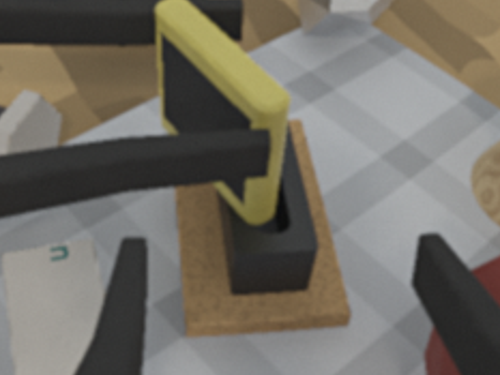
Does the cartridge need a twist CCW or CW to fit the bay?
It needs a 30° twist CW.

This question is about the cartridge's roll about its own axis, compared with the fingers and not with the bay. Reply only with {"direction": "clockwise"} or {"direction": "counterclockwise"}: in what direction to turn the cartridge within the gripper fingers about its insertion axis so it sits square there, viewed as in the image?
{"direction": "clockwise"}

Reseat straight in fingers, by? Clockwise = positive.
+30°

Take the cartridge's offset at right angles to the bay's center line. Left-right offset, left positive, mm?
10.9 mm

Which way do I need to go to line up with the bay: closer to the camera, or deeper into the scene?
Deeper into the scene.

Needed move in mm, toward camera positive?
-2.1 mm

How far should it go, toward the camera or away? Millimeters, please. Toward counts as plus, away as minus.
-2.1 mm

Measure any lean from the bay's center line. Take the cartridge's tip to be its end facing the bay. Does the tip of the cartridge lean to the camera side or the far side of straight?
It leans to the far side, by 5°.
